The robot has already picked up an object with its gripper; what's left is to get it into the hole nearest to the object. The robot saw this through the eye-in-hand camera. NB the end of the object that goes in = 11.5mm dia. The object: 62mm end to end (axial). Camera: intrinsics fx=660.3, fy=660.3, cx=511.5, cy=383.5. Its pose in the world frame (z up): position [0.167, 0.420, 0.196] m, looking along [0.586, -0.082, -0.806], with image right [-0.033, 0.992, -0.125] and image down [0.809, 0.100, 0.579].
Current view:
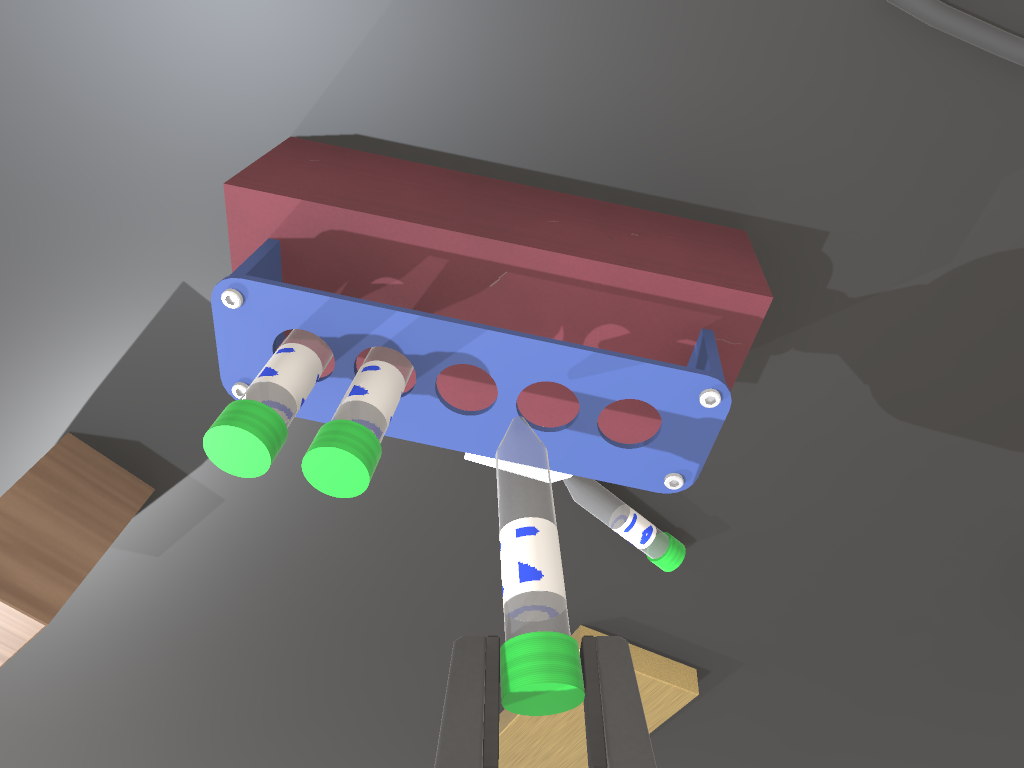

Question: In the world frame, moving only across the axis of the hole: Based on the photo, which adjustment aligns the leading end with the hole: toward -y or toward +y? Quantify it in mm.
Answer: 6.3 mm +y
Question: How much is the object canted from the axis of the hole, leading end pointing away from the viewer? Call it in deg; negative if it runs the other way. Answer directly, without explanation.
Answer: -7
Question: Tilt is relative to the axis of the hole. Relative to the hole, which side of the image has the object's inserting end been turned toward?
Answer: Left
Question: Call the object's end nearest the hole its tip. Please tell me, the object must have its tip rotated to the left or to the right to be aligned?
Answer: To the right.
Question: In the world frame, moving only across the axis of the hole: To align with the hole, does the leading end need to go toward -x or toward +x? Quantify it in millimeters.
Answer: 0.7 mm +x
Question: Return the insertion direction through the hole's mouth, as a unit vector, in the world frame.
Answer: [0.00, 0.00, -1.00]
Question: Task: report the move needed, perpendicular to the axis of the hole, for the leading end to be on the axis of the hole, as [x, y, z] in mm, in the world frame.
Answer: [0.7, 6.3, 0.0]
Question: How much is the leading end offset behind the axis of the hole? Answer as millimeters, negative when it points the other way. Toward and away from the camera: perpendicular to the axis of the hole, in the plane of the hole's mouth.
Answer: -0.3
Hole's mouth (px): (547, 407)
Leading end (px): (518, 420)
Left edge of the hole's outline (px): (516, 402)
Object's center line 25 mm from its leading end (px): (526, 510)
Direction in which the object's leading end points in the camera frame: [-0.06, -0.69, 0.72]
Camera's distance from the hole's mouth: 15.9 cm
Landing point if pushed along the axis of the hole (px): (521, 402)
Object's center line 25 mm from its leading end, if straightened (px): (503, 497)
